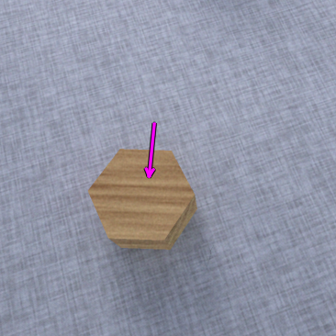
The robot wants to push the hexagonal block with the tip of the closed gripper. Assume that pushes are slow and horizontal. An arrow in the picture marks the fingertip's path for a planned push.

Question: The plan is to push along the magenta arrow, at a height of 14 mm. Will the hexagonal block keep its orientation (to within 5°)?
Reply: Yes
